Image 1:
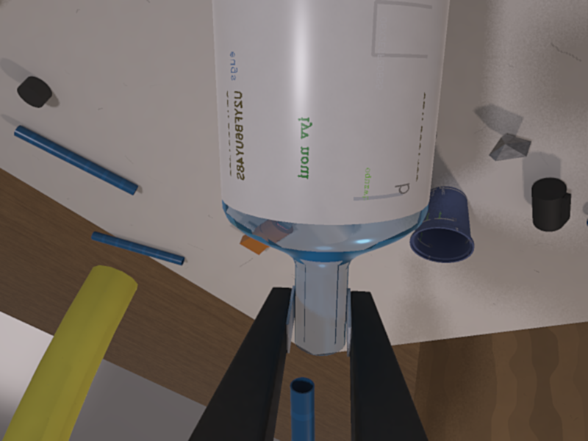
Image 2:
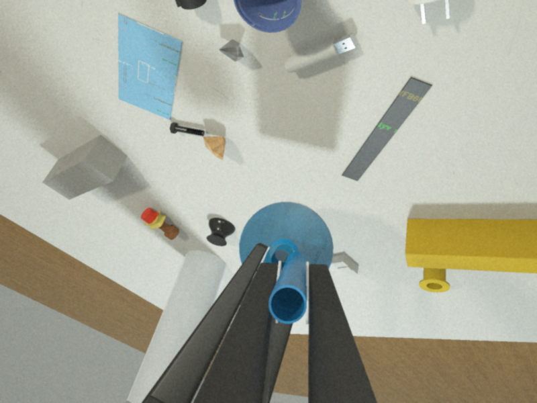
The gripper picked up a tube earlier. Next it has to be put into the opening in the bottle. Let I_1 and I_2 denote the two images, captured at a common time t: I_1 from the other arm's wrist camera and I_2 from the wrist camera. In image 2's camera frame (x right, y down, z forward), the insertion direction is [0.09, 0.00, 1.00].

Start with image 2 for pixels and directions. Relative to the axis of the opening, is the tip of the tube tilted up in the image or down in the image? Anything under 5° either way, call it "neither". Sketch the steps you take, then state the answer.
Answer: Tip at (296, 261)
50 mm back along its center line: (293, 275)
If it were straight, that would be at (293, 281)
The difference has a component of 5.5 px up in the image
At about 2.61 px/mm, that's 5.5 / 2.61 = 2.1 mm
Its rear end leans asin(2.1 / 50) = 2° that way, so its tip points down in the image
Answer: neither
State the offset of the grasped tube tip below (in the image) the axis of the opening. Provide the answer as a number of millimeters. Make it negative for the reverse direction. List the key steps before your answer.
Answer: Tip at (296, 261), opening at (281, 260)
Gap along the axis ≈ 25.4 mm
Pushed straight in, it lands at (297, 254)
Its miss has a component of 5.6 px up in the image
Scale that way ≈ 1.76 px/mm
Offset = 5.6 / 1.76 = 3.2 mm
Answer: -3.2
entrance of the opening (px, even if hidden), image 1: (319, 341)
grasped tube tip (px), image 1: (302, 385)
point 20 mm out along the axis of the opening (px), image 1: (318, 386)
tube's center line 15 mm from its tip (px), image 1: (302, 414)
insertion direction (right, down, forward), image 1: [0.00, -0.95, -0.31]
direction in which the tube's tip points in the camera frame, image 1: [-0.02, -0.94, -0.35]
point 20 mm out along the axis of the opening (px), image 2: (279, 265)
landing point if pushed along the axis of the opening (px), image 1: (303, 329)
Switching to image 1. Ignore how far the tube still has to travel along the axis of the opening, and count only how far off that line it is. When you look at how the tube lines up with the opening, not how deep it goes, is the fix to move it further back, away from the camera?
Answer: No
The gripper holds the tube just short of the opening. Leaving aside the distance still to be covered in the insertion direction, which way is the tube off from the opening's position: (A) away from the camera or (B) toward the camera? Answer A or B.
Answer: A
